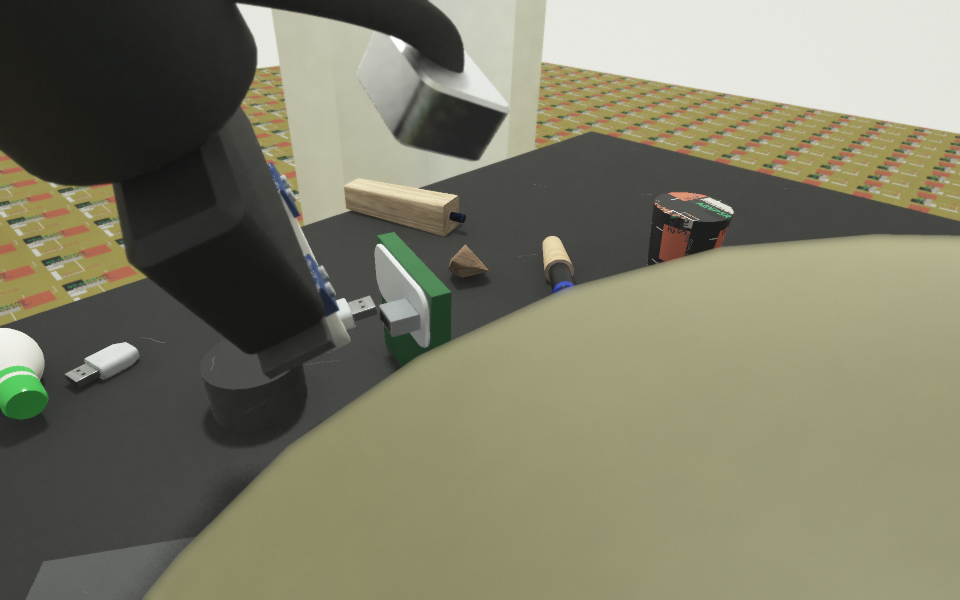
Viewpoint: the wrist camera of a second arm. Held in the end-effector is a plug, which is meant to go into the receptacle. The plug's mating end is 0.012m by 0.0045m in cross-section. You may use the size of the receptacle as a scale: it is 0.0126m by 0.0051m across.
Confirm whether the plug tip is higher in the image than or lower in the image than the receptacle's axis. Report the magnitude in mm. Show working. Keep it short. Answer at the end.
Tip at [374, 304], receptacle at [385, 321]
Gap along the axis ≈ 2.5 mm
Pushed straight in, it lands at [378, 303]
Its miss has a component of 18.8 px up in the image
Scale that way ≈ 2.05 px/mm
Offset = 18.8 / 2.05 = 9.2 mm
Answer: 9.2 mm higher

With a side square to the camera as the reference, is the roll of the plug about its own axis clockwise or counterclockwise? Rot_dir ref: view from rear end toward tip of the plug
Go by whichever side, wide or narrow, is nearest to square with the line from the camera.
clockwise

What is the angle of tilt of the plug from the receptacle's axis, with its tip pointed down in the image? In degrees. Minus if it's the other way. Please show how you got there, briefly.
Tip at [374, 304]
10 mm back along its center line: [354, 311]
If it were straight, that would be at [354, 309]
The difference has a component of 1.5 px down in the image
At about 2.07 px/mm, that's 1.5 / 2.07 = 0.7 mm
Its rear end leans asin(0.7 / 10) = 4° that way, so its tip points up in the image
Answer: -4

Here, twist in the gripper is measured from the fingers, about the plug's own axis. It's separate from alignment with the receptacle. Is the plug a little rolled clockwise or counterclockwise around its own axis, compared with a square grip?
counterclockwise

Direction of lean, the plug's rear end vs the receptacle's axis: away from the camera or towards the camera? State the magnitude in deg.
9° away

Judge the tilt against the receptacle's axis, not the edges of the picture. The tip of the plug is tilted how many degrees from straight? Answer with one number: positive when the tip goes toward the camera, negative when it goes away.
+9°
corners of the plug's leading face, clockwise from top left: [370, 295], [376, 306], [378, 314], [372, 302]
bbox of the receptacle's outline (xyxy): [380, 310, 390, 332]
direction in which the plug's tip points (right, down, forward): [0.91, -0.31, 0.28]
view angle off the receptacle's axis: 75°
